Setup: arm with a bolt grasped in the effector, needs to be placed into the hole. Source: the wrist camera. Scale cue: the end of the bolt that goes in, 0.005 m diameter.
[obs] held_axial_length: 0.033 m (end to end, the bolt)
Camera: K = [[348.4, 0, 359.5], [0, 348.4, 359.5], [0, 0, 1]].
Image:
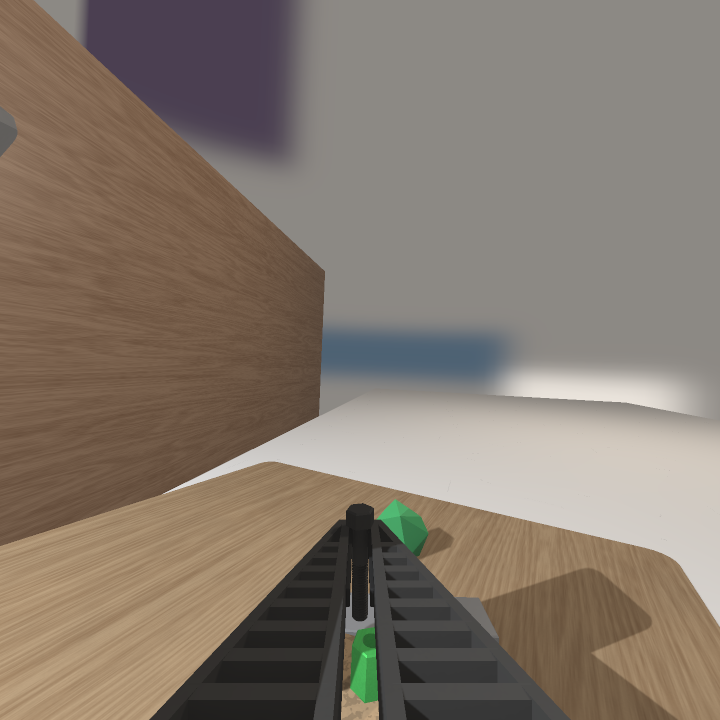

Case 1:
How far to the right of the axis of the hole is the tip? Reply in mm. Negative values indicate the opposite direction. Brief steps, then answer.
Tip at (360, 616), hole at (371, 640)
Gap along the axis ≈ 7.3 mm
Pushed straight in, it lands at (359, 639)
Its miss has a component of 12.7 px to the left
Scale that way ≈ 3.24 px/mm
Offset = 12.7 / 3.24 = 3.9 mm
Answer: -3.9
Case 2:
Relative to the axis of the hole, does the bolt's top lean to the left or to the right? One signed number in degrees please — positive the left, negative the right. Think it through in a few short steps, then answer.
Tip at (360, 616)
30 mm back along its center line: (360, 519)
If it were straight, that would be at (364, 518)
The difference has a component of 4.1 px to the left
At about 3.23 px/mm, that's 4.1 / 3.23 = 1.3 mm
Its top leans asin(1.3 / 30) = 2° that way, so its tip points to the right
Answer: 2
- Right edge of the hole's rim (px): (380, 641)
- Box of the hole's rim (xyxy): [362, 633, 380, 648]
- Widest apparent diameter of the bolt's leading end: 16 px
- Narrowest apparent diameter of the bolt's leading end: 11 px
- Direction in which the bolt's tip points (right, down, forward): [0.00, 1.00, 0.00]
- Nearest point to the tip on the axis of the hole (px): (372, 616)
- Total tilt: 2 degrees
